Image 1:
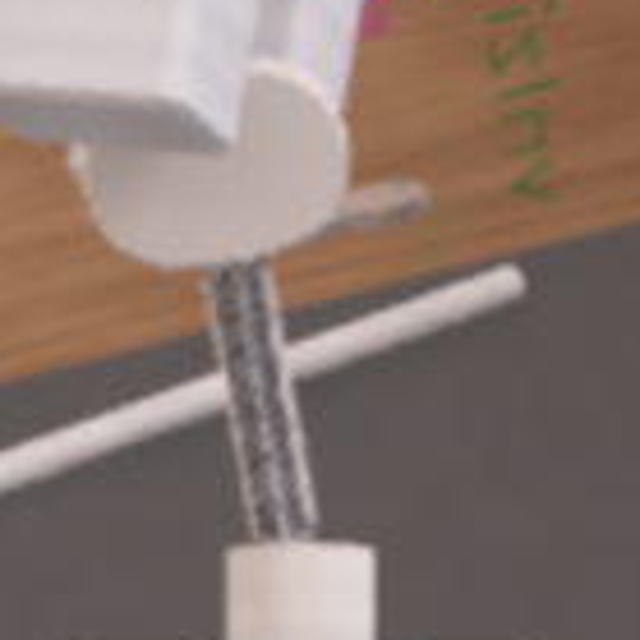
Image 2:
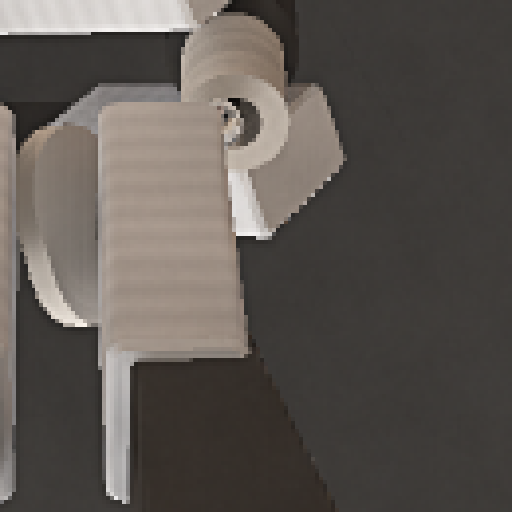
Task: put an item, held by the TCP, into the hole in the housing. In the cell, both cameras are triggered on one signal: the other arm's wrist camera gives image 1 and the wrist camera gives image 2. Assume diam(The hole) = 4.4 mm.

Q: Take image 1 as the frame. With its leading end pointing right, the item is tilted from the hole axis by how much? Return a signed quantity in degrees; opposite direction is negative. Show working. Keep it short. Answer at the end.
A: Leading end at [285, 533]
20 mm back along its center line: [223, 205]
If it were straight, that would be at [284, 199]
The difference has a component of 58.2 px left
At about 17.19 px/mm, that's 58.2 / 17.19 = 3.4 mm
Its tail end leans asin(3.4 / 20) = 10° that way, so its leading end points right
Answer: +10

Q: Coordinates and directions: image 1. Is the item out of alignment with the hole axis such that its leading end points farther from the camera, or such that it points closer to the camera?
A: Farther
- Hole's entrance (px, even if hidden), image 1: [300, 551]
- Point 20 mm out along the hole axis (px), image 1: [299, 220]
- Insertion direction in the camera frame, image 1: [0.00, 1.00, 0.02]
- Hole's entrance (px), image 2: [234, 123]
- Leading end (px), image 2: [222, 120]
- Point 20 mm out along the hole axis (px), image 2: [237, 235]
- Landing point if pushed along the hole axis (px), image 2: [222, 115]
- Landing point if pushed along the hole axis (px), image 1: [285, 550]
